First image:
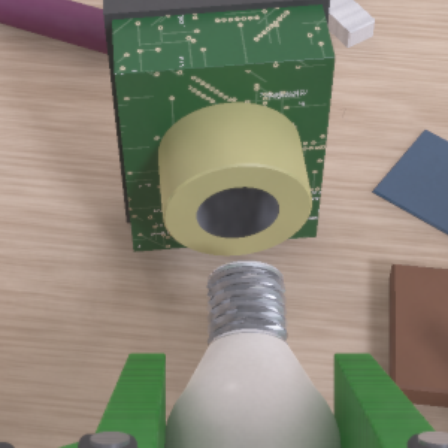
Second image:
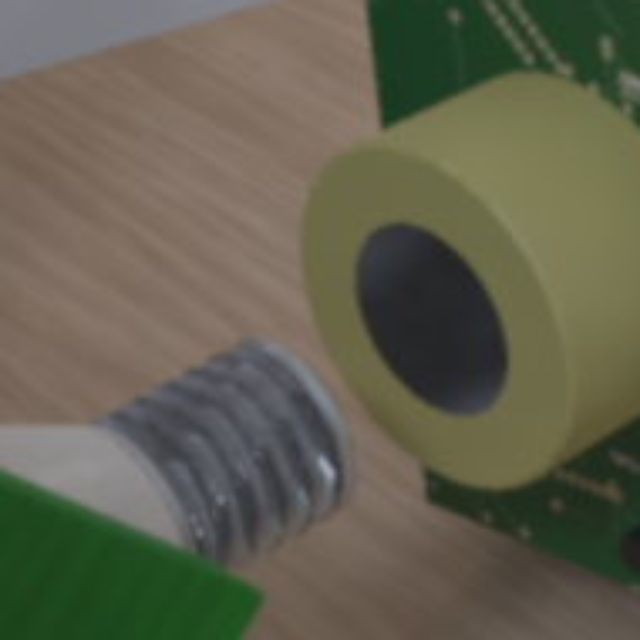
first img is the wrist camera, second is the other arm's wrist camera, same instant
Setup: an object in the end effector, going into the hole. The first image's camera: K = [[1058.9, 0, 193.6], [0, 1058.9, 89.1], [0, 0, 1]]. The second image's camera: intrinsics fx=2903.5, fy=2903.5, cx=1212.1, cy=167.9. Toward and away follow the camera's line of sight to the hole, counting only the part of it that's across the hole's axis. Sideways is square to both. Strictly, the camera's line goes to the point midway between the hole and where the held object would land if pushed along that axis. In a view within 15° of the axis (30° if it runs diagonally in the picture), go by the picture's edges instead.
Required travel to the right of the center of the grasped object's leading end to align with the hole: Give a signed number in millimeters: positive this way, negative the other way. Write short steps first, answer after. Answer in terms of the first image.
Leading end at (245, 278), hole at (238, 213)
Gap along the axis ≈ 12.8 mm
Pushed straight in, it lands at (237, 220)
Its miss has a component of 1.6 px to the left
Scale that way ≈ 5.41 px/mm
Offset = 1.6 / 5.41 = 0.3 mm
Final answer: 0.3
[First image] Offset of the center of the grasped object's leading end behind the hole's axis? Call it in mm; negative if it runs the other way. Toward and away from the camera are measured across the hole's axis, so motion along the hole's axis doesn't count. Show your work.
The first image: leading end at (245, 278), hole at (238, 213)
The second image: leading end at (297, 422), hole at (430, 320)
Let g be the gap along the axis, d the offset away from the first image's camera, and s the offset to the right in the first image
s ≈ -0.3 mm
In the first image it looks 11.6 mm out along the axis: 0.8 g + 0.6 d = 11.6
In the second image it looks 1.8 mm across the axis (down is positive): 0.87 d + 0.5 s = 1.8
Solving: g = 12.8 mm, d = 2.2 mm
Final answer: 2.2
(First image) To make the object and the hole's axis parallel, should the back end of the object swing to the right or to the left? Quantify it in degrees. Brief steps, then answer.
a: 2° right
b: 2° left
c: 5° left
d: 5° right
Leading end at (245, 278)
30 mm back along its center line: (251, 445)
If it were straight, that would be at (268, 439)
The difference has a component of 17.4 px to the left
At about 6.32 px/mm, that's 17.4 / 6.32 = 2.8 mm
Its back end leans asin(2.8 / 30) = 5° that way, so its leading end points to the right
Final answer: d
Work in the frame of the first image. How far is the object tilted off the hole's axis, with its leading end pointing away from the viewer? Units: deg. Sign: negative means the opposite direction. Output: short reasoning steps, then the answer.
If it were straight, the object would be seen about 57° from end-on
It's seen about 60° from end-on
Its back end leans 60 - 57 = 3° away from the viewer, so its leading end points toward the viewer
Final answer: -3
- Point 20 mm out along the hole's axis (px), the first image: (251, 306)
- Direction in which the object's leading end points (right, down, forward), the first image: [0.00, -0.77, 0.64]
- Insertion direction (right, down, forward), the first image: [-0.08, -0.72, 0.69]
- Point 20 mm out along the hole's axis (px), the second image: (211, 440)
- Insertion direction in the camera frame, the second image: [0.53, -0.36, 0.76]
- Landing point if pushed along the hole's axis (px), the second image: (432, 347)
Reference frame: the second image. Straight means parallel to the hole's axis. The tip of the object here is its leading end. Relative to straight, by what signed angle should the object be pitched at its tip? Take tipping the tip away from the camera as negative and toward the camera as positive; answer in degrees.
-6°
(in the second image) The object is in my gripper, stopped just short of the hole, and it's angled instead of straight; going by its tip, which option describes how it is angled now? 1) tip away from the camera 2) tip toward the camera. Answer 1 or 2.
2
